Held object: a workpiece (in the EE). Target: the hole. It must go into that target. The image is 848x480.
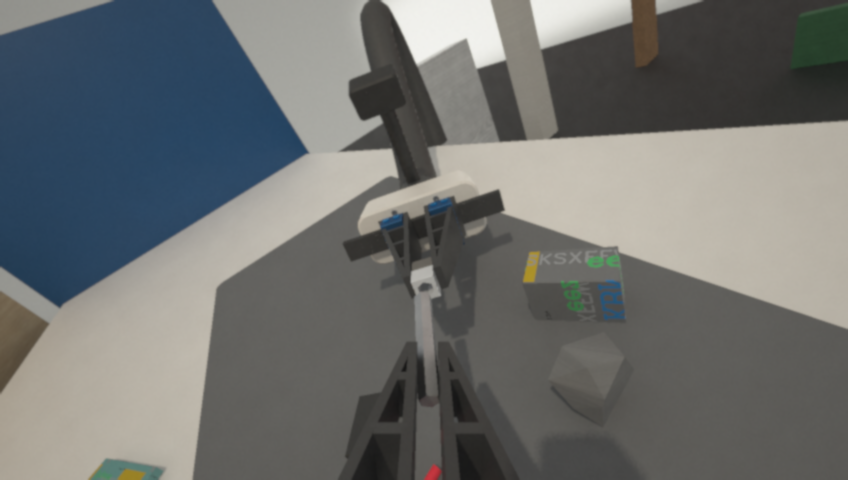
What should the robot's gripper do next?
Tilt the workpiece's tail end 3° left and 8° towards the camera, pivoting on its tip. Twist it 3° counterclockwise, as seen from its tail end. Shift the workpiece 2 mm right. Then slide it straight in.
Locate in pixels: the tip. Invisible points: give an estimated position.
[422, 297]
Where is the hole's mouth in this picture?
[425, 289]
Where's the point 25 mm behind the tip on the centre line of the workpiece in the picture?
[425, 335]
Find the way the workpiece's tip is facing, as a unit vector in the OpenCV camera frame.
[-0.05, -0.52, 0.85]
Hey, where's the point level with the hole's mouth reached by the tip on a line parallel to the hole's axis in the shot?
[423, 288]
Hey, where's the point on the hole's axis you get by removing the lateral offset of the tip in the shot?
[425, 297]
